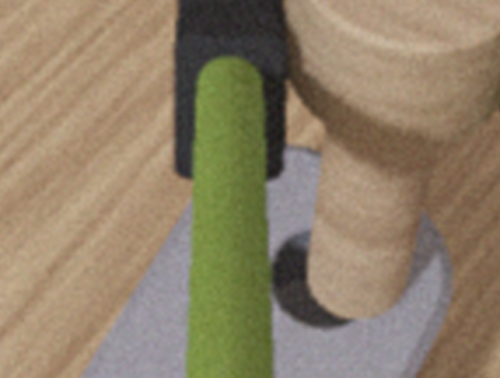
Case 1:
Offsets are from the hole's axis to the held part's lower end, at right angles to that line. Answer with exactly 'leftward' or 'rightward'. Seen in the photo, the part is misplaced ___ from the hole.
rightward

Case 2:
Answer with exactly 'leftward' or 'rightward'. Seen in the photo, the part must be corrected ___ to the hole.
leftward

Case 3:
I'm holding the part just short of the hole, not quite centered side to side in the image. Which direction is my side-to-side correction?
Leftward.

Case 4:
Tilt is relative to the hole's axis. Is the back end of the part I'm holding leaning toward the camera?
No.

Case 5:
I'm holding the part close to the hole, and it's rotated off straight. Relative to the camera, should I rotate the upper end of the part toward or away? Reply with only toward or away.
toward

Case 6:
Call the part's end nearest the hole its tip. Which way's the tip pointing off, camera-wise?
Toward the camera.

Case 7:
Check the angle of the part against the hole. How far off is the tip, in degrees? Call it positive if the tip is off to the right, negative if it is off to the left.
+4.1°

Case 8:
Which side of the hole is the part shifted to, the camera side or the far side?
The far side, 1.2 mm.
